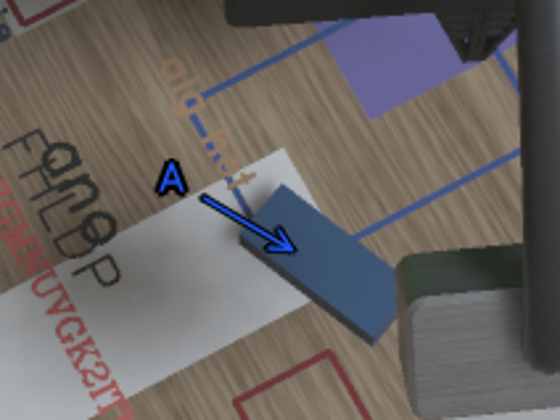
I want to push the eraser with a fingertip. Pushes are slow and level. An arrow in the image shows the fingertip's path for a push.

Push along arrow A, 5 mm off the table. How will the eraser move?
It slides along with almost no turn.
